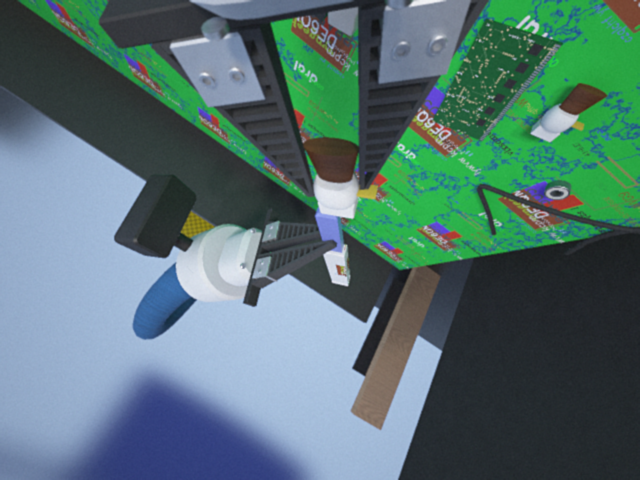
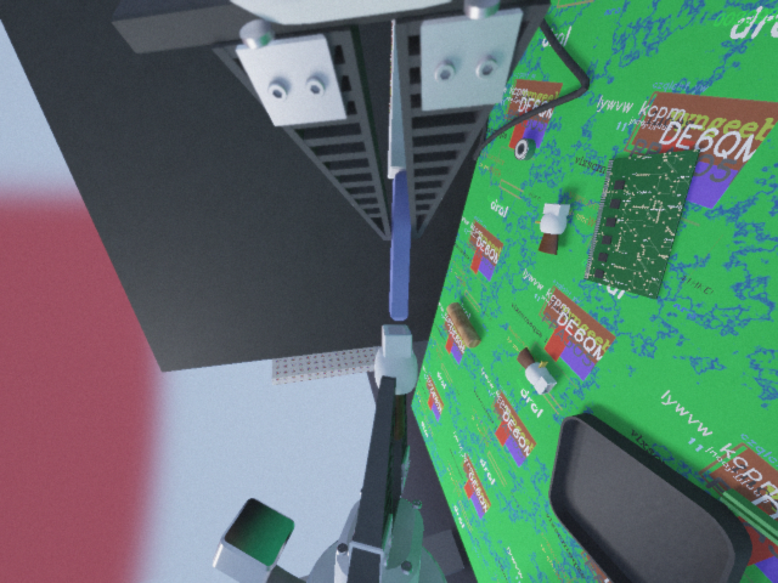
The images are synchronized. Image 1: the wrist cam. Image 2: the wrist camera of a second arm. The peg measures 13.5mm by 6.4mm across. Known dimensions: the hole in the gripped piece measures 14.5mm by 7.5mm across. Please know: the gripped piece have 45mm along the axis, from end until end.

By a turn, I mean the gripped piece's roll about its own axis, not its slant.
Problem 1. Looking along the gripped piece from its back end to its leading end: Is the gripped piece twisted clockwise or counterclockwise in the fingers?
clockwise
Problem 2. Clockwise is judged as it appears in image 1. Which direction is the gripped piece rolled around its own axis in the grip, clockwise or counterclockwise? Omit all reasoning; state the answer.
clockwise
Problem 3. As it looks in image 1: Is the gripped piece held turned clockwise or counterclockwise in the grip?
clockwise
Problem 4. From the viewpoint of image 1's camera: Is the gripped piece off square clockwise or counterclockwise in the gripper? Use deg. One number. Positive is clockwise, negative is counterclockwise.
+16
